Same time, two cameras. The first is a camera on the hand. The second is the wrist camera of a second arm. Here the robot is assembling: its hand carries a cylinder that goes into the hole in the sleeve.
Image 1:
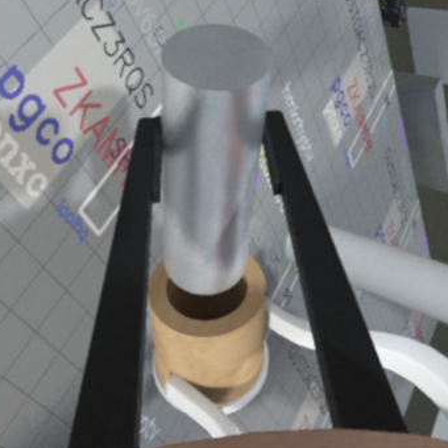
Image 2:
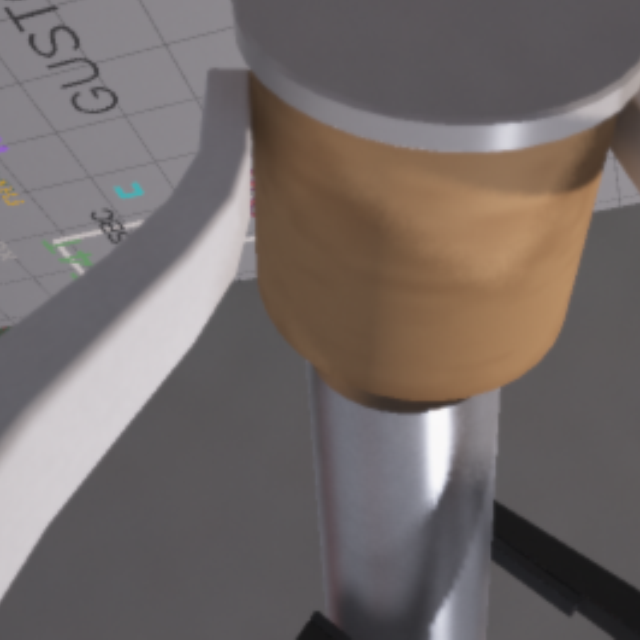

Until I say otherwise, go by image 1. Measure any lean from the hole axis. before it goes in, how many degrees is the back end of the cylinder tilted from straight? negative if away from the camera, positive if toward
+7°

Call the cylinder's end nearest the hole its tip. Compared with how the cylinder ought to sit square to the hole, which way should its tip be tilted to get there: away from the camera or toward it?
Toward it

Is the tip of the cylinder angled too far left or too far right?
Too far left

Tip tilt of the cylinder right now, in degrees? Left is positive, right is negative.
+4°

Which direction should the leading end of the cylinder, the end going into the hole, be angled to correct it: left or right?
right
